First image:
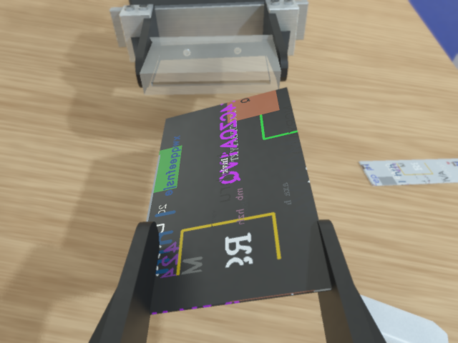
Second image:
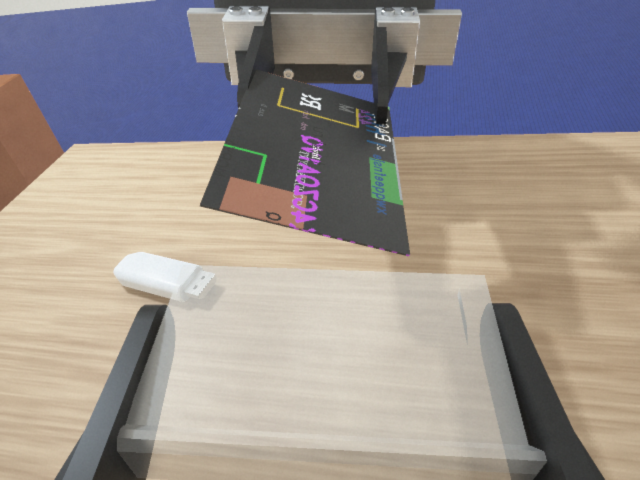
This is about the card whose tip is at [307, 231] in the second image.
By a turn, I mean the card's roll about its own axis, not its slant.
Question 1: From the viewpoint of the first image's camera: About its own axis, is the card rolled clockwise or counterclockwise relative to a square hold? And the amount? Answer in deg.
counterclockwise, 15.8 degrees
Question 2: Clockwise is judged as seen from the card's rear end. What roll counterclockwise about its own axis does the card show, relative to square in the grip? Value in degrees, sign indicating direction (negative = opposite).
+15.8
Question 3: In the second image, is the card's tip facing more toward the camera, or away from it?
toward
